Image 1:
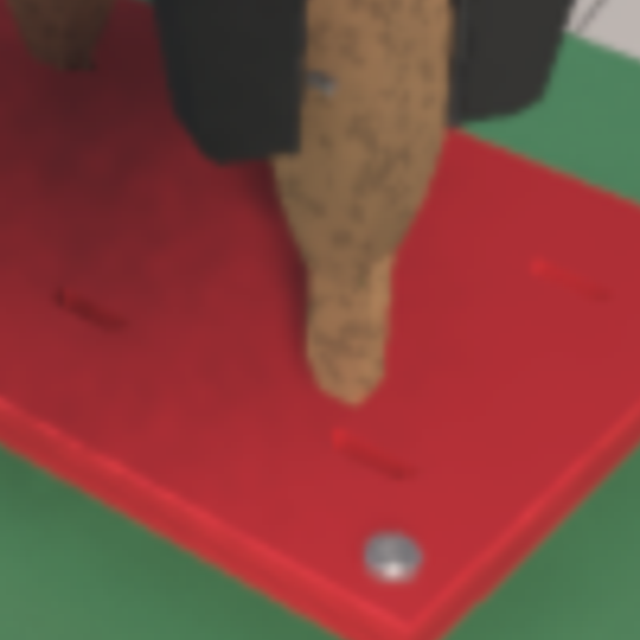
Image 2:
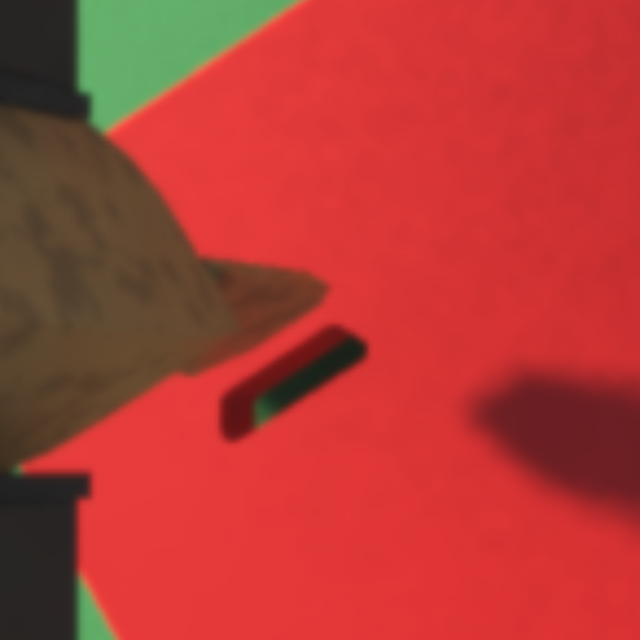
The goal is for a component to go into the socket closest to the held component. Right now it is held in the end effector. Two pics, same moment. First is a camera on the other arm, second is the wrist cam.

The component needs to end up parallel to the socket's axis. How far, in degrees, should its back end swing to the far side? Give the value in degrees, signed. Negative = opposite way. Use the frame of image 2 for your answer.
+1

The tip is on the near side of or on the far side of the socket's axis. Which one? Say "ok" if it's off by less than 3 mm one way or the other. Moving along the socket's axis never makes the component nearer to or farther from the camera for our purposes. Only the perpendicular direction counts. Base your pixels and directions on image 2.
ok

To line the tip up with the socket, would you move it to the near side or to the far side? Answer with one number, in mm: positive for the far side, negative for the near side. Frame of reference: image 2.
+1.7
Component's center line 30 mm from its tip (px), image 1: x=359, y=99
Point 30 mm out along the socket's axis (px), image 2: x=5, y=359
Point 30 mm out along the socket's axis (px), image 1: x=391, y=168
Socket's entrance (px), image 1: x=371, y=455
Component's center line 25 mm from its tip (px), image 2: x=47, y=300
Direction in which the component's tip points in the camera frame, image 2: [0.23, 0.00, 0.97]
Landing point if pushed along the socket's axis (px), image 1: x=335, y=447
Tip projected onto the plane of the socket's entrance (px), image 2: x=326, y=327
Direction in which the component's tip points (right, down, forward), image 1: [-0.01, 0.89, 0.45]
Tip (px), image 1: x=338, y=395

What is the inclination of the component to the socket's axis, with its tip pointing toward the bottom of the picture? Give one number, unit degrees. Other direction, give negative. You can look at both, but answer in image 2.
-1
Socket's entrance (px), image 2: x=288, y=380
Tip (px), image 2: x=282, y=321
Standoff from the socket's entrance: 5.8 mm

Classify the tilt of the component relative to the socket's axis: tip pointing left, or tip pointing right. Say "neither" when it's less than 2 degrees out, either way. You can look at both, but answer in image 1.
neither
